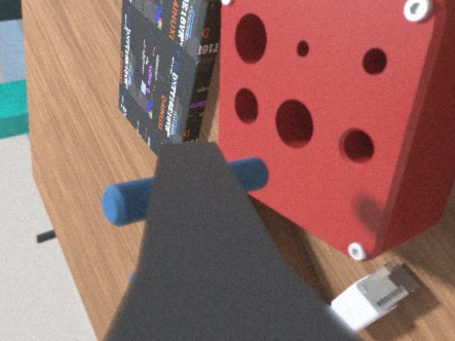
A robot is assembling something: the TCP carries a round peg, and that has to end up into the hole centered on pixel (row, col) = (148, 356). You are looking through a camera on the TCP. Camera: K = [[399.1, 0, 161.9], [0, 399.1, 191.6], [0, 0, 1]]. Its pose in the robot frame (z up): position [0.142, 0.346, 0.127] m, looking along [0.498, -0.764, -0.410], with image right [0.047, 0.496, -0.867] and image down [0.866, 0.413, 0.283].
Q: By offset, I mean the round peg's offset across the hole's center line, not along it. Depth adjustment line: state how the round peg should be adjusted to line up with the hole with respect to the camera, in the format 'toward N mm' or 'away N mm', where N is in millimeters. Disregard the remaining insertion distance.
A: toward 12.7 mm
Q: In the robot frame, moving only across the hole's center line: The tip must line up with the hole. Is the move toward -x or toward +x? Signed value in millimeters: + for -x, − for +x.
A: +5.5
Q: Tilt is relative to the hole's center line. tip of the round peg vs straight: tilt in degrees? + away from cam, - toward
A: +10°
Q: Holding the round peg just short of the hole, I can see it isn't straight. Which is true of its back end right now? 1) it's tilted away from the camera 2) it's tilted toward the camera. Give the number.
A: 2
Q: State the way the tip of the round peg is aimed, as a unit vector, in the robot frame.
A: [0.16, -0.10, -0.98]
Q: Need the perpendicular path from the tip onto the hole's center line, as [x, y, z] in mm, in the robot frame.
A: [-5.5, 11.7, 0.0]
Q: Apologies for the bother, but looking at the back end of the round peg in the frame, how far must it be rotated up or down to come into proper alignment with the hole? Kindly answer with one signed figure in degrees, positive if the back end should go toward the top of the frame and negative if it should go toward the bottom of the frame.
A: -4°
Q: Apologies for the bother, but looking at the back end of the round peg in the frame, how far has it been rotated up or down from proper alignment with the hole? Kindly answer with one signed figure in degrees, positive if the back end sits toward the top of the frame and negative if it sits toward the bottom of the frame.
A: +4°
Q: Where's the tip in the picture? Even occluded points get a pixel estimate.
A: (259, 172)
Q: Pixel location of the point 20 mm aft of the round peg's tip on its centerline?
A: (205, 184)
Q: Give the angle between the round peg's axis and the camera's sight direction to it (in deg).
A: 42
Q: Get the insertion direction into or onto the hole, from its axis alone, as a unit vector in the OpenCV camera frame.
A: [0.87, -0.28, 0.41]
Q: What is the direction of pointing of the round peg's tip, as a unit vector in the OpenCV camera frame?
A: [0.81, -0.18, 0.55]
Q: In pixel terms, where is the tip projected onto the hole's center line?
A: (292, 170)
